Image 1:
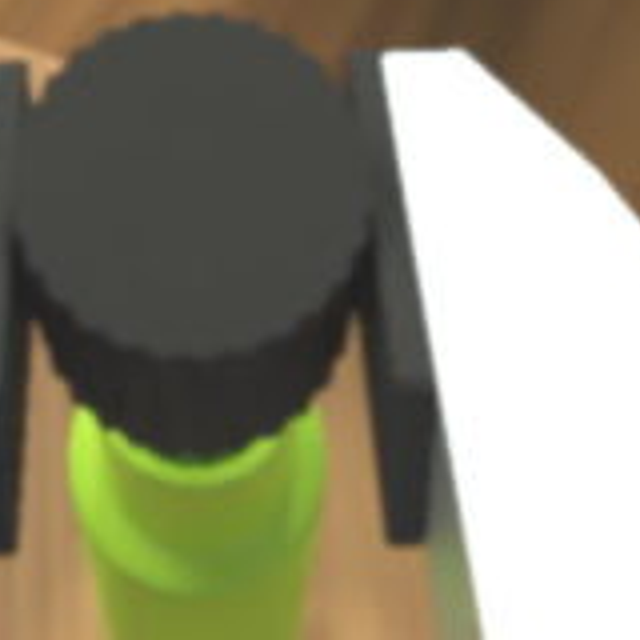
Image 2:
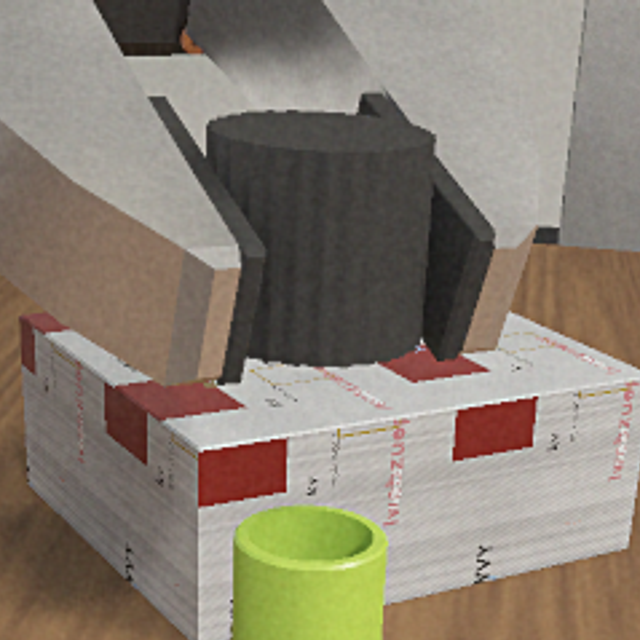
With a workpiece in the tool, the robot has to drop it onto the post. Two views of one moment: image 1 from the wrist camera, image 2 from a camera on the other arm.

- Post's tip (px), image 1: [195, 377]
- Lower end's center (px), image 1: [194, 292]
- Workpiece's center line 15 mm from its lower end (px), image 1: [192, 203]
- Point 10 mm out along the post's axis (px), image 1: [194, 332]
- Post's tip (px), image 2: [311, 534]
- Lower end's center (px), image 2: [313, 333]
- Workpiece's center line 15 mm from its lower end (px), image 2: [319, 178]
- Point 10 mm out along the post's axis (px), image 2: [314, 445]
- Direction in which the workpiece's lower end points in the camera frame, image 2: [-0.06, 0.88, 0.47]
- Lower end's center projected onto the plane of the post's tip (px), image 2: [305, 530]
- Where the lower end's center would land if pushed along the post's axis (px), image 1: [197, 392]
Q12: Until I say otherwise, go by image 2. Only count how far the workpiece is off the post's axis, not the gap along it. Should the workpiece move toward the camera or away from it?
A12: toward
